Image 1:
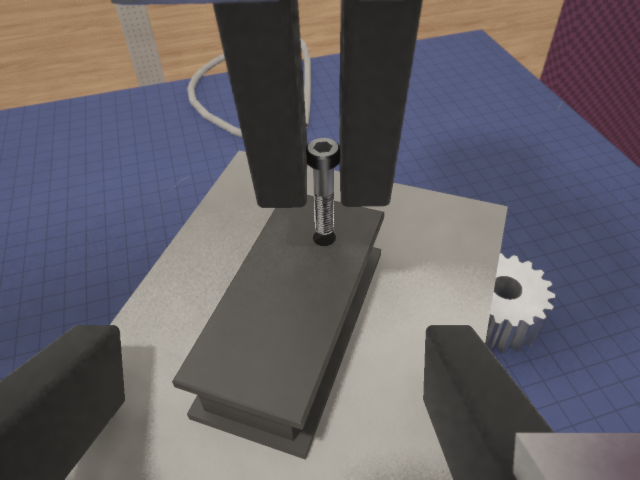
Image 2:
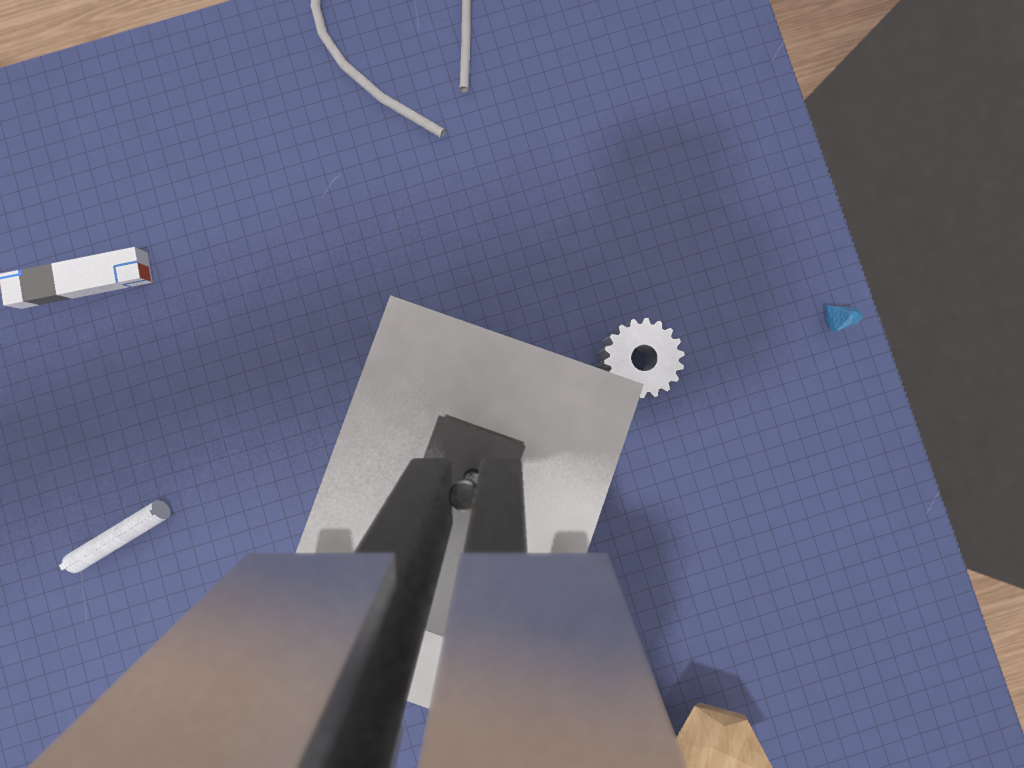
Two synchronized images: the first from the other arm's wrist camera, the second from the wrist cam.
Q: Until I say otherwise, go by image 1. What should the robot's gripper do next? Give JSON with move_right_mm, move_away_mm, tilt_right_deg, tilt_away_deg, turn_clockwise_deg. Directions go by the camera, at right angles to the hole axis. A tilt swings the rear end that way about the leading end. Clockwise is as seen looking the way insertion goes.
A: {"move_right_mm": -0.1, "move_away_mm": 0.2, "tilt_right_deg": 0, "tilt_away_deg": 0, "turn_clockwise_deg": 0}
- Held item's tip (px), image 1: (324, 228)
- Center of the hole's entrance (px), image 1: (324, 237)
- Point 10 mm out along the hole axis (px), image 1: (323, 209)
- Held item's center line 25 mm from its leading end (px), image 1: (322, 149)
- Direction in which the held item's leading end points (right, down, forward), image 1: [0.01, 0.69, 0.73]
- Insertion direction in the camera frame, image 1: [0.02, 0.69, 0.73]
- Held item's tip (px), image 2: (472, 480)
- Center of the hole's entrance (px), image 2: (472, 477)
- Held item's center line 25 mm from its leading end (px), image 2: (464, 495)
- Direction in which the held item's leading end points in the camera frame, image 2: [0.00, 0.05, 1.00]
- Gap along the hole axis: 3.6 mm
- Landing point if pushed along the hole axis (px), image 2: (473, 478)
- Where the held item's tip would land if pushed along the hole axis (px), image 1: (324, 238)
